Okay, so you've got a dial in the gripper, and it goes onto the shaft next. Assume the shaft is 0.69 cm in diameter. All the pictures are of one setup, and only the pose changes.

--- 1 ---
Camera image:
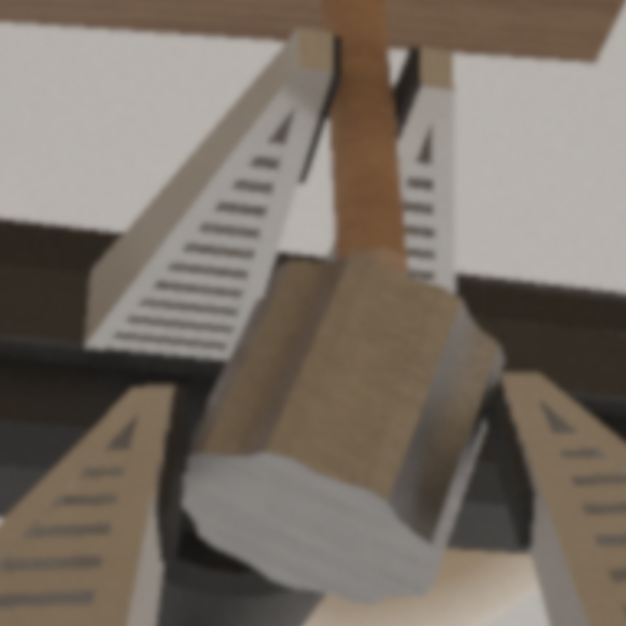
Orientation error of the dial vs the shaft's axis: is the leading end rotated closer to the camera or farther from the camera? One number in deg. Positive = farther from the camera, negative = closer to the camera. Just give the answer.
1
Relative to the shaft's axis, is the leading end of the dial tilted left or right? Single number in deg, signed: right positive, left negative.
21
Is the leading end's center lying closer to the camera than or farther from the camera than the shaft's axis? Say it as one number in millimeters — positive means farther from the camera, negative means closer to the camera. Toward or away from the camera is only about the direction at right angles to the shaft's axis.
-3
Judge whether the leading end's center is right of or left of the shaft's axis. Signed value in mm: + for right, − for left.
0
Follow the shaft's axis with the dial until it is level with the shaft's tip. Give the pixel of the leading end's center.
[373, 252]

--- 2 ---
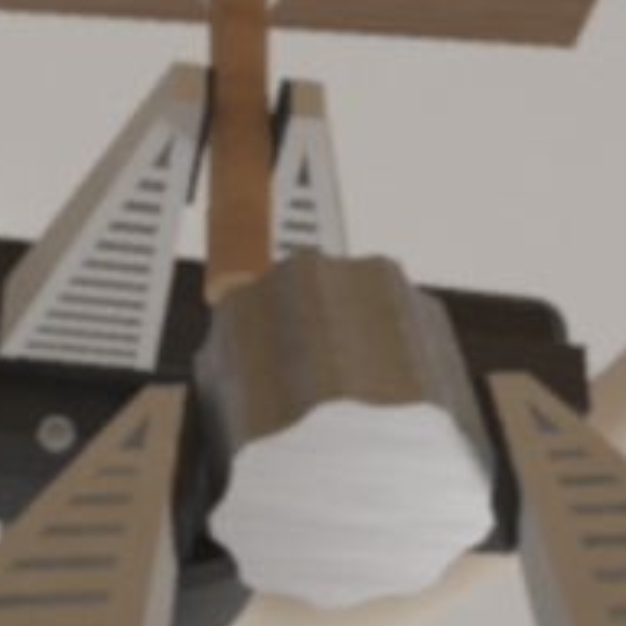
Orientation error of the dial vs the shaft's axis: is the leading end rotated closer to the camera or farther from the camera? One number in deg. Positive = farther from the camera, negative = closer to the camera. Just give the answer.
18
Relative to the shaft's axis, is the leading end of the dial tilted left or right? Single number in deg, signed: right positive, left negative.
-5
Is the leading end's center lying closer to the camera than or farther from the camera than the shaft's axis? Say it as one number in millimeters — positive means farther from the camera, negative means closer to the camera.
-8
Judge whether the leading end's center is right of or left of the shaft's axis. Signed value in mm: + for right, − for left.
8
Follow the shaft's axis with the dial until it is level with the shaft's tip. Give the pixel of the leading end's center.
[318, 243]

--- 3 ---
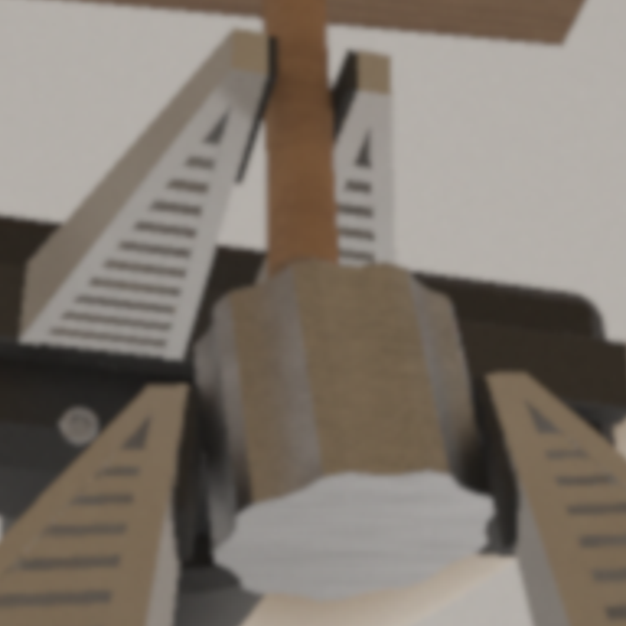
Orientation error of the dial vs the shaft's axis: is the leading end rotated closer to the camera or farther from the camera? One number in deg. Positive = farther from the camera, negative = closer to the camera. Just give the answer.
0
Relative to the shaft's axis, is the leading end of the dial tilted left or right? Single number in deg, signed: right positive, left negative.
-5
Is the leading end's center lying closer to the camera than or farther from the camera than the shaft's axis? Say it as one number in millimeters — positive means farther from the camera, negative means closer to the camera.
-2
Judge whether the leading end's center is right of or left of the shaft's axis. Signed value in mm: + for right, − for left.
2
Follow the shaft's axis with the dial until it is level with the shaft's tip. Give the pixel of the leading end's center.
[321, 267]

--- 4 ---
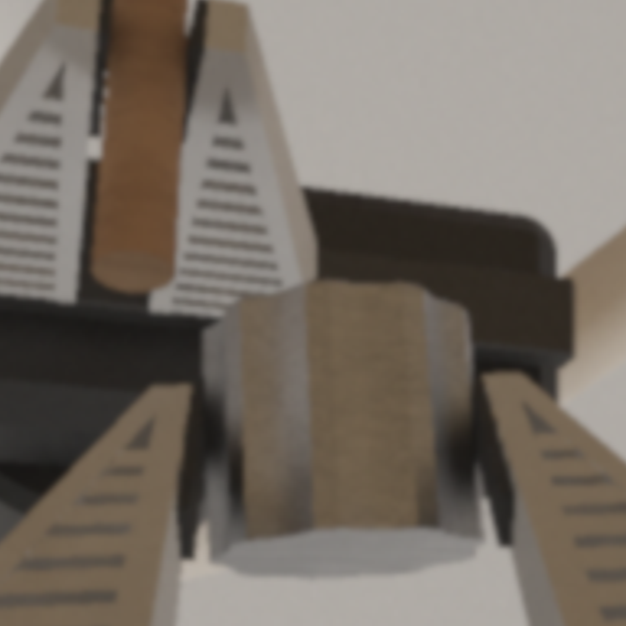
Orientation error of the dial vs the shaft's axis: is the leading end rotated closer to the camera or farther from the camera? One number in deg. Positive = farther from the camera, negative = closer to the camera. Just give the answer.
-7
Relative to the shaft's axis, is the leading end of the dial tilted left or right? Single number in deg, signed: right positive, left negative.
-3
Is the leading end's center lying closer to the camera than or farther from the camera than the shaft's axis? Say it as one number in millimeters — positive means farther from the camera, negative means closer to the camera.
6
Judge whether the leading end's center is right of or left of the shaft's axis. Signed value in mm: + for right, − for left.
18
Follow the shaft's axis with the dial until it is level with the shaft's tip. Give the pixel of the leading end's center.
[336, 312]

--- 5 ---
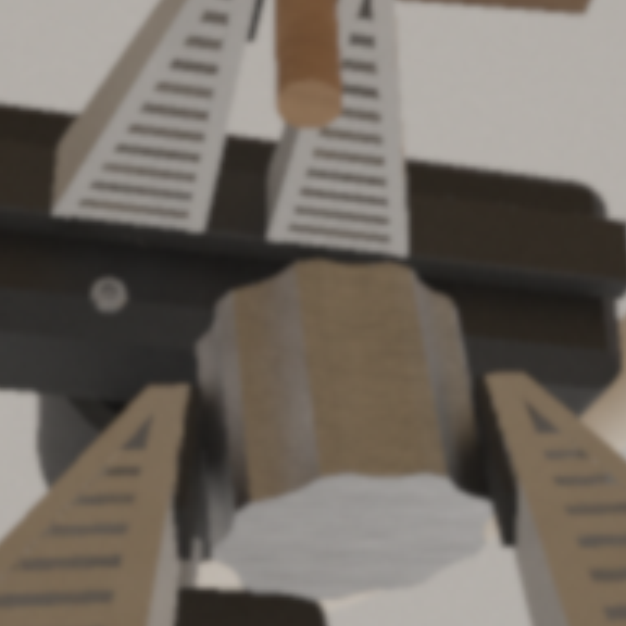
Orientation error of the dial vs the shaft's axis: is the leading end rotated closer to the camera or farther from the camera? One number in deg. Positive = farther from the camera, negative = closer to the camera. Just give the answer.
0
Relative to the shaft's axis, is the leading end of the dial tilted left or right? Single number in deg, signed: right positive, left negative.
-4
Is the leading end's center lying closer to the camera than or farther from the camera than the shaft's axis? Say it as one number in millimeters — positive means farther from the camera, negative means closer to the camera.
-1
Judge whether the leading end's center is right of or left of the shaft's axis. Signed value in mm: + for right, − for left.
1
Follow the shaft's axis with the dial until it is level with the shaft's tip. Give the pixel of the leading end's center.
[317, 96]

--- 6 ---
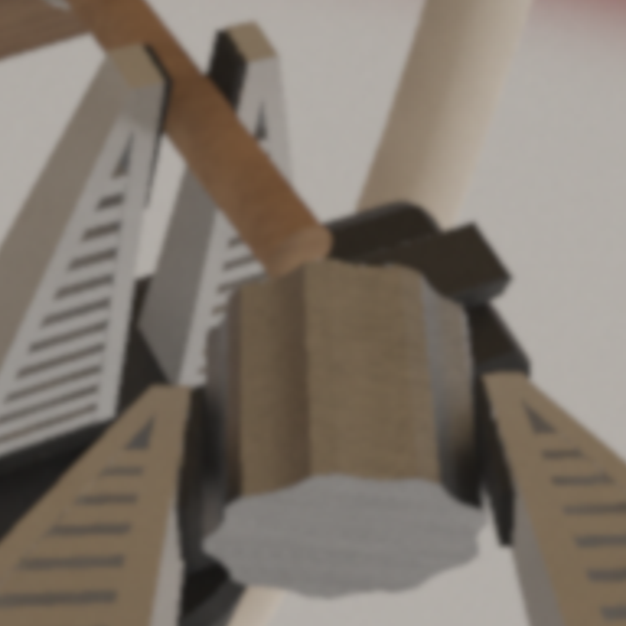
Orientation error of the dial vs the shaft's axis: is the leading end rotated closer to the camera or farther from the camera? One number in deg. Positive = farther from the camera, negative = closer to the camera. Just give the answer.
11
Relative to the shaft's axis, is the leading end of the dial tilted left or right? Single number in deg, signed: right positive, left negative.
27
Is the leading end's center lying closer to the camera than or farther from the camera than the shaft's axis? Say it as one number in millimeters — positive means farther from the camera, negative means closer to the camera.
0
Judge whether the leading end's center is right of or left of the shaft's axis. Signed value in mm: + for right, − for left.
-2
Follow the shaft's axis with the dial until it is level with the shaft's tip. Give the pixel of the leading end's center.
[285, 267]
